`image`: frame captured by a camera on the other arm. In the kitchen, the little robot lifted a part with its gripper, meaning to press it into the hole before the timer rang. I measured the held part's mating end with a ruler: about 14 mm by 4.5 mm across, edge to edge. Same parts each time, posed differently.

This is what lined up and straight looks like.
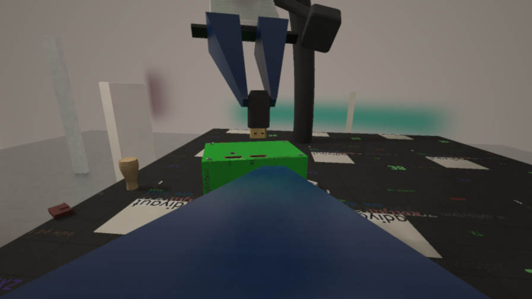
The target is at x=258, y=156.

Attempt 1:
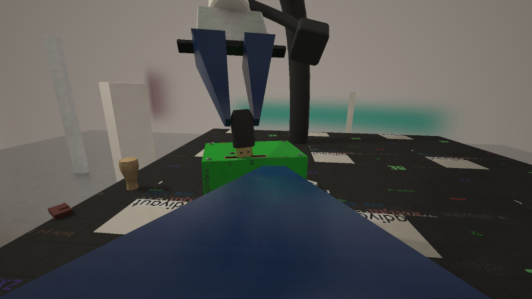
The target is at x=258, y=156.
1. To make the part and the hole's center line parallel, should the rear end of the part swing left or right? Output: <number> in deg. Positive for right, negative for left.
4

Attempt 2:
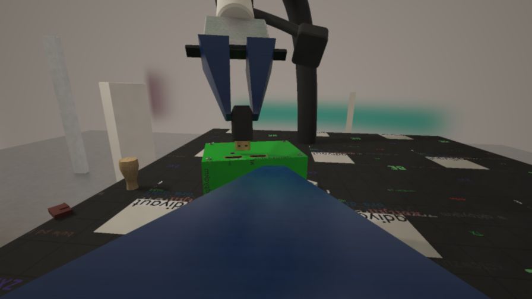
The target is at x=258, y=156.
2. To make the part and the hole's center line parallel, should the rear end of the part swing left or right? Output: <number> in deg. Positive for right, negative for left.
1

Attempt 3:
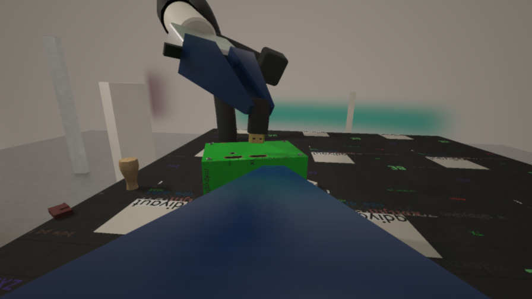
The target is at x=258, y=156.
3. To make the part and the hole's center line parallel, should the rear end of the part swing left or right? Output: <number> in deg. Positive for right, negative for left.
-4

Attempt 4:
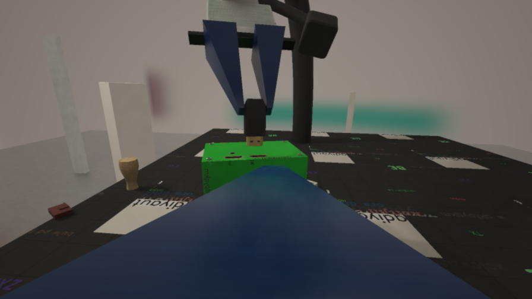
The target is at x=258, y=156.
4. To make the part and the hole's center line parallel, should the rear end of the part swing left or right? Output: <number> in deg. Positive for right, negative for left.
0
